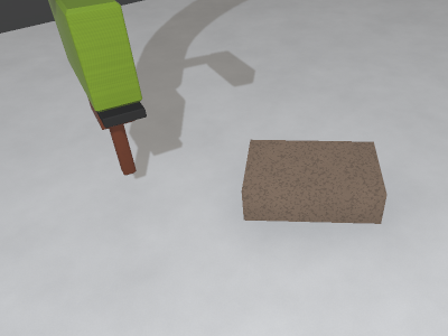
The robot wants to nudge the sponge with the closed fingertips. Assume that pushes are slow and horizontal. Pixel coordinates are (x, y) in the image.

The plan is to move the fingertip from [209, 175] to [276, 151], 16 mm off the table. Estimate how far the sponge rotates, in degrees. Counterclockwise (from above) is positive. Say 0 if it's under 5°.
-23
